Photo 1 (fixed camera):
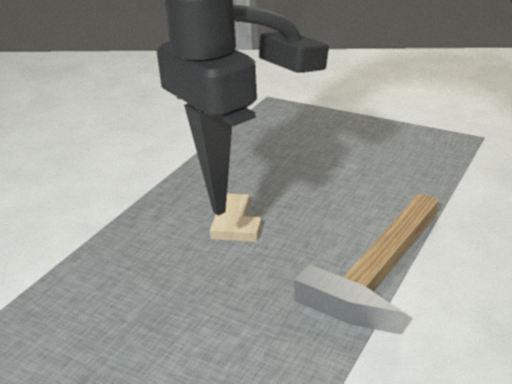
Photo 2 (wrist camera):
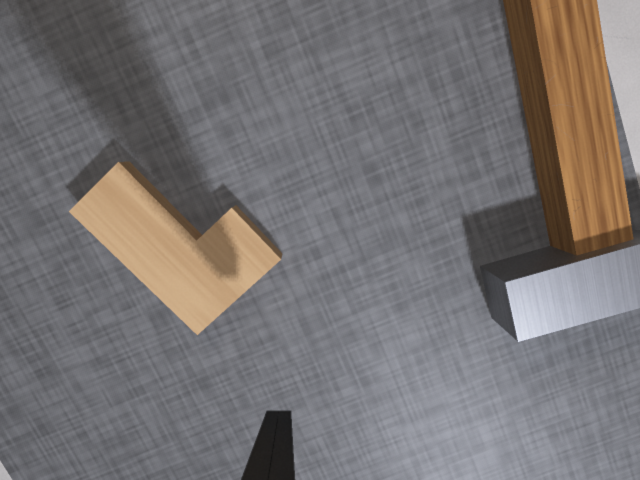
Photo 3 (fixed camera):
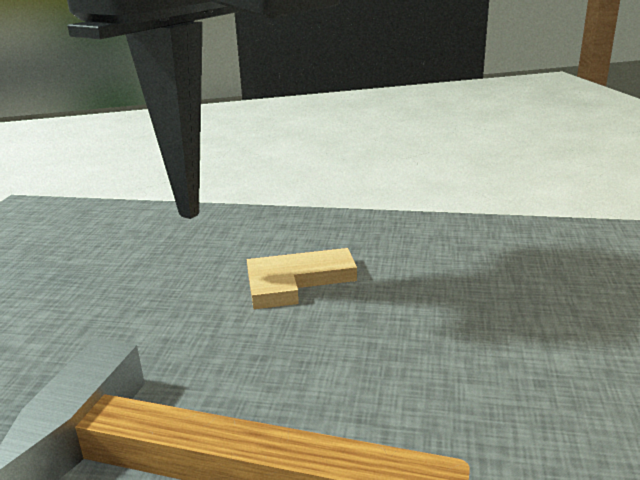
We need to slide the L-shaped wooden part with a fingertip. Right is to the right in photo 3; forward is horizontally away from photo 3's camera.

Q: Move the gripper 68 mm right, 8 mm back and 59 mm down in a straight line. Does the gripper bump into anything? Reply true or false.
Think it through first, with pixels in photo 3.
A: Path of the gripper's tip: [189, 216] to [300, 298]
Height above the table: 57 mm to -1 mm
After 73 mm, a finger hits the L-shaped wooden part at [277, 278].
Answer: true
